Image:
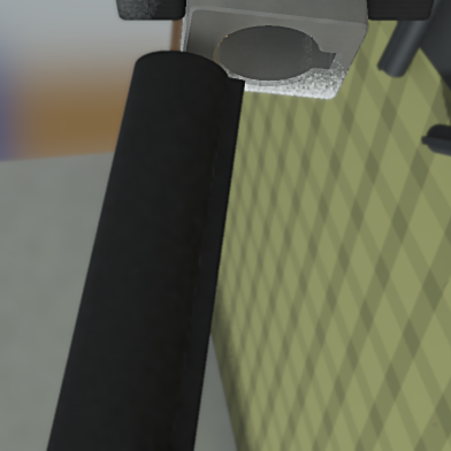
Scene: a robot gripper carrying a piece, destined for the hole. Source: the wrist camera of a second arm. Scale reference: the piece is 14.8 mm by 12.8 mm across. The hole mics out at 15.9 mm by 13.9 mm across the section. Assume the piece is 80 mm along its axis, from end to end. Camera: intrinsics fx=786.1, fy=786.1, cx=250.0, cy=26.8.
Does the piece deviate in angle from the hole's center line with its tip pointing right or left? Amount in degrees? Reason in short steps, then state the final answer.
Tip at [181, 75]
30 mm back along its center line: [137, 307]
If it were straight, that would be at [162, 305]
The difference has a component of 25.8 px left
At about 9.0 px/mm, that's 25.8 / 9.0 = 2.9 mm
Its back end leans asin(2.9 / 30) = 6° that way, so its tip points right
Answer: Right, 6°
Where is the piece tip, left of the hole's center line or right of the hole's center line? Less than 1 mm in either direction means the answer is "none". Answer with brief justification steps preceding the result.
Tip at [181, 75], hole at [268, 57]
Gap along the axis ≈ 3.3 mm
Pushed straight in, it lands at [183, 54]
Its miss has a component of 85.6 px left
Scale that way ≈ 7.4 px/mm
Offset = 85.6 / 7.4 = 11.6 mm
Answer: Left
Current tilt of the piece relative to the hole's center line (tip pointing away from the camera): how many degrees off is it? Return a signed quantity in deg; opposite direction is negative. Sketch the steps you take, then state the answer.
If it were straight, the piece would be seen about 58° from end-on
It's seen about 62° from end-on
Its back end leans 62 - 58 = 4° away from the camera, so its tip points towards the camera
Answer: -4
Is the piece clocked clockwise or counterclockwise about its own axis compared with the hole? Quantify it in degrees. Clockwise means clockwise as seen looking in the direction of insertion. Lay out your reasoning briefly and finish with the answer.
Across its tip, its midline runs from [126, 65] to [236, 84]
Matched to the hole, that would run from [126, 65] to [236, 85]
So it's rolled about 1° counterclockwise
Answer: Counterclockwise, 1°
